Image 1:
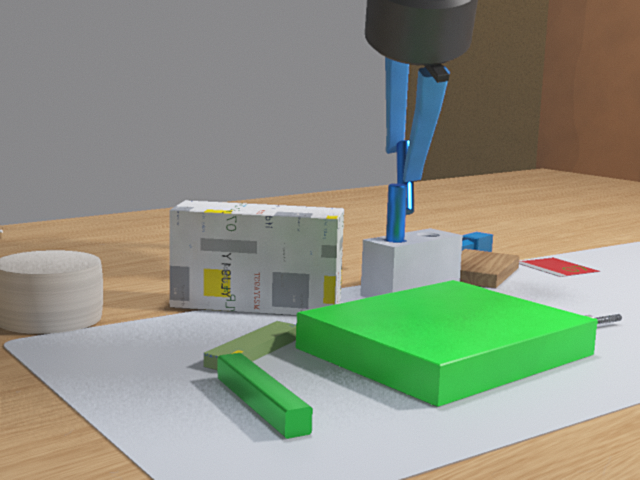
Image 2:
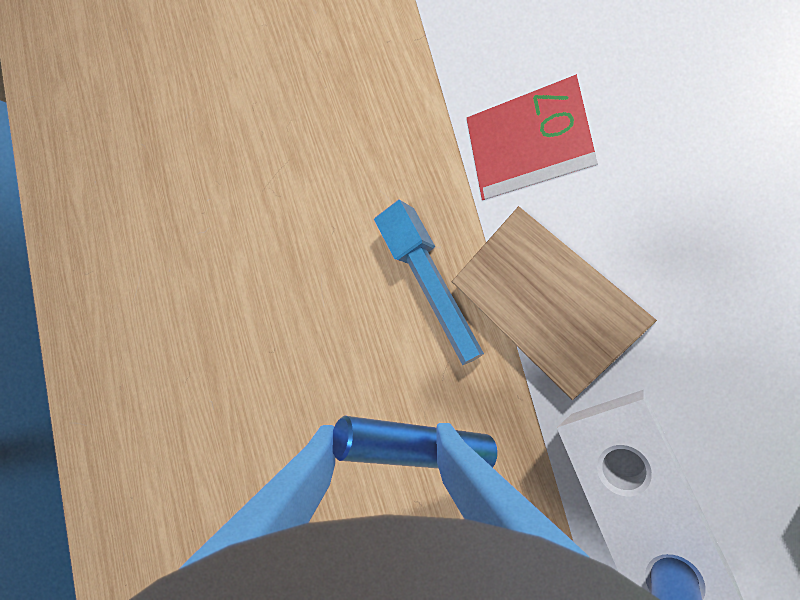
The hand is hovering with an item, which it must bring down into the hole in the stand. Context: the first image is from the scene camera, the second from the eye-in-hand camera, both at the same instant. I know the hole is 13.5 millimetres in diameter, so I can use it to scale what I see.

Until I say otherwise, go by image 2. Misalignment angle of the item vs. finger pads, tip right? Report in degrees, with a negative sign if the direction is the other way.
+58
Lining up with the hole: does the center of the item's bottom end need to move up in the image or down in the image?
Down
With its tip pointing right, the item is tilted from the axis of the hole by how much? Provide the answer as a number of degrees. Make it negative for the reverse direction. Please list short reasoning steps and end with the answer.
Tip at (486, 452)
50 mm back along its center line: (364, 440)
If it were straight, that would be at (432, 489)
The difference has a component of 80.5 px left
At about 3.12 px/mm, that's 80.5 / 3.12 = 25.8 mm
Its tail end leans asin(25.8 / 50) = 31° that way, so its tip points right
So: +31
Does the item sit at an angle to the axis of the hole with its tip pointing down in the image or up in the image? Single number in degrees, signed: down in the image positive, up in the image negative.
+11
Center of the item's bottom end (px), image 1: (405, 212)
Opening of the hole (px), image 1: (428, 234)
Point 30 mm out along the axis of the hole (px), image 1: (430, 193)
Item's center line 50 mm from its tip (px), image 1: (404, 153)
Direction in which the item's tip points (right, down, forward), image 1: [-0.02, 0.93, -0.37]
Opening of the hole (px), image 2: (623, 470)
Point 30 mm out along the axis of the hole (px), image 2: (619, 495)
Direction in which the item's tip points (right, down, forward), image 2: [0.84, 0.24, 0.50]
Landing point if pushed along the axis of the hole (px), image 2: (492, 448)
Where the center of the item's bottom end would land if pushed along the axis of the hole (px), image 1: (405, 223)
